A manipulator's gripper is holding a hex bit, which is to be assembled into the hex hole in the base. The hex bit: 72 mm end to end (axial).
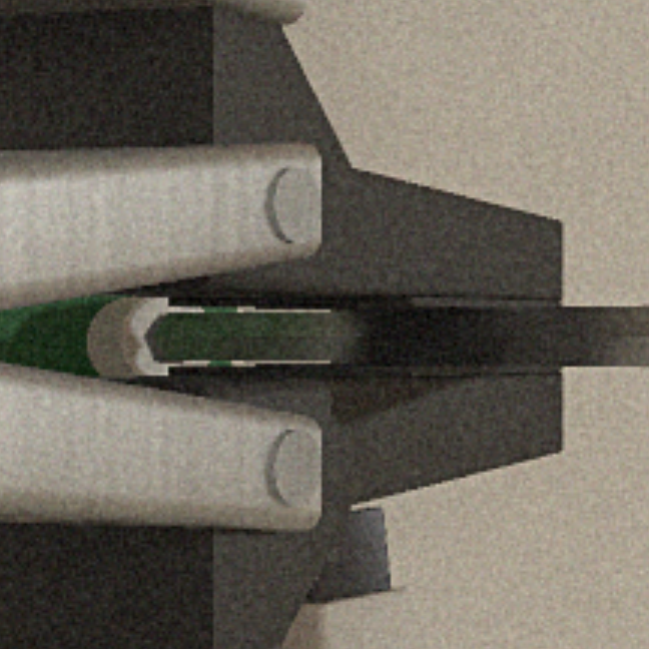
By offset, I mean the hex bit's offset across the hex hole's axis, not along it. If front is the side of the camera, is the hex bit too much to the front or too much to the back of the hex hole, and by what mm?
Too much to the front, 1 mm.

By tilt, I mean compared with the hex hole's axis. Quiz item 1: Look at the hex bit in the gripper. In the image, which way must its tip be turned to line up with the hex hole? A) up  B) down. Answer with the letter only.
B

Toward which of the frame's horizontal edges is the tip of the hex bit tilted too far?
Toward the top edge

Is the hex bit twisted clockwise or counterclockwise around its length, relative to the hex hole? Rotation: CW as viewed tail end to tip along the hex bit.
counterclockwise

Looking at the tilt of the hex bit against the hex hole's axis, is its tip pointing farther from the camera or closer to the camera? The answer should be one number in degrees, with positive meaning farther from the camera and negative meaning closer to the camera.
2
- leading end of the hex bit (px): [178, 336]
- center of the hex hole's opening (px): [170, 339]
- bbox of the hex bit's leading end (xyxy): [153, 312, 203, 360]
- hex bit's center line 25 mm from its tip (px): [329, 336]
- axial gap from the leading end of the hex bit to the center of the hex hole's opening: 3 mm
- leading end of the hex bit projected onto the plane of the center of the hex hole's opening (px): [159, 338]
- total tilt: 3°
